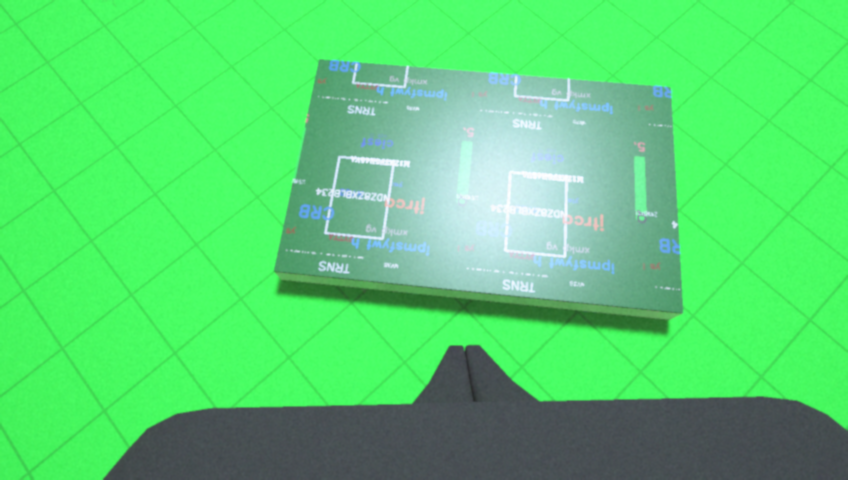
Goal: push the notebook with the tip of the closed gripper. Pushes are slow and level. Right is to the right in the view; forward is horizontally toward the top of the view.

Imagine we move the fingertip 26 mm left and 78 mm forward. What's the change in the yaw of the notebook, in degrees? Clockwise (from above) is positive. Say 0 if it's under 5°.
36

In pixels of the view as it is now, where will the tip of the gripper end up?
[387, 151]

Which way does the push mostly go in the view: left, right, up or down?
up

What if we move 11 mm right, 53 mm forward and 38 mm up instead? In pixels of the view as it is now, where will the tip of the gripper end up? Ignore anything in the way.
[505, 161]
